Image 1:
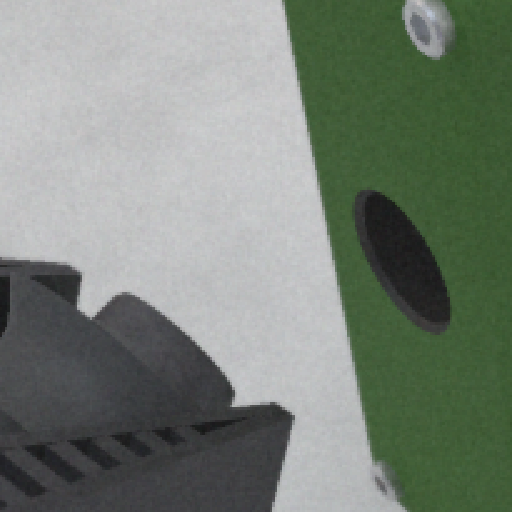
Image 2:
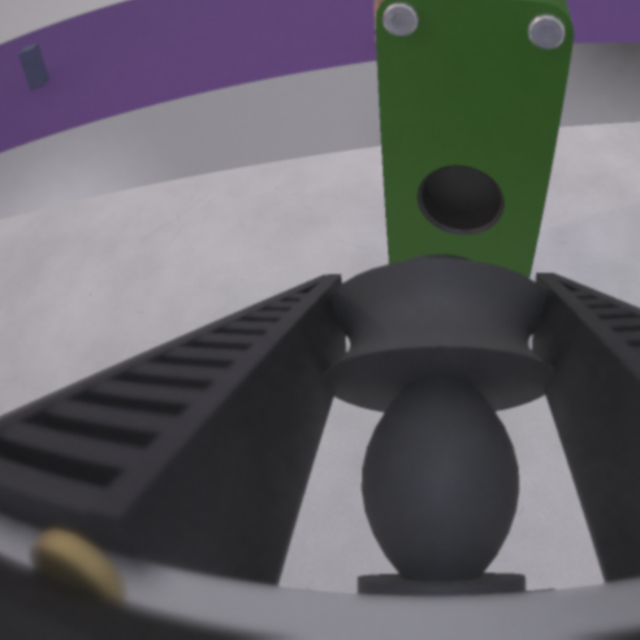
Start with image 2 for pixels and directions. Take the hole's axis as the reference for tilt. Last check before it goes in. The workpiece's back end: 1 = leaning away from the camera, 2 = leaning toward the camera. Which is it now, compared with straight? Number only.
1
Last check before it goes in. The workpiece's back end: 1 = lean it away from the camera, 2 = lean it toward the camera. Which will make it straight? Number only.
2
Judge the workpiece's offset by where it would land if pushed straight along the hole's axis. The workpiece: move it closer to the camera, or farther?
Farther
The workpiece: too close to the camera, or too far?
Too close
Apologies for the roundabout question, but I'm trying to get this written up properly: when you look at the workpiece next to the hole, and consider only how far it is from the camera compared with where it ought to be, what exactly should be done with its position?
Move it farther from the camera
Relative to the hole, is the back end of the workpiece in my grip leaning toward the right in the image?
Yes
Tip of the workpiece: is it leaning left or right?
Left.
